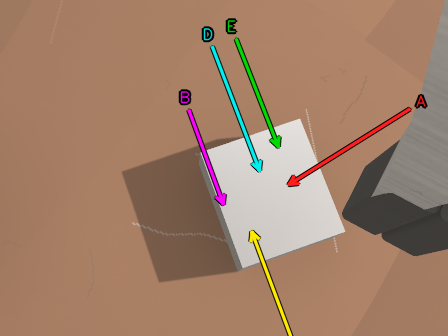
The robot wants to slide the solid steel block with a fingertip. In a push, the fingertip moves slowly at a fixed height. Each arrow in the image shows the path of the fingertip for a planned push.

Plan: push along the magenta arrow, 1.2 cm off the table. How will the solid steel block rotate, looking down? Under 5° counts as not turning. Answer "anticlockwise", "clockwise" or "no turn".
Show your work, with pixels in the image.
The push goes from (189, 110) to (223, 203).
In the image, it goes mostly down.
The center of mass is at (268, 196).
The push's line passes left of the center of mass.
Pushing down, left of the center of mass, turns it counterclockwise.
Answer: anticlockwise
